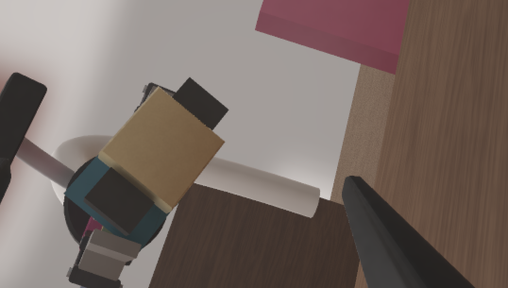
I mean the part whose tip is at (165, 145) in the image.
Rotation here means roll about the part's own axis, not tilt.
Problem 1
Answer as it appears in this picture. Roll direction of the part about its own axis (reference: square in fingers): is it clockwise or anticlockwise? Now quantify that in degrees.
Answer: 19° clockwise
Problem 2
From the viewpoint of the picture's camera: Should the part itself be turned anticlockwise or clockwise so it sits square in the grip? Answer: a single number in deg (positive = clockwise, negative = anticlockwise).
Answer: -19
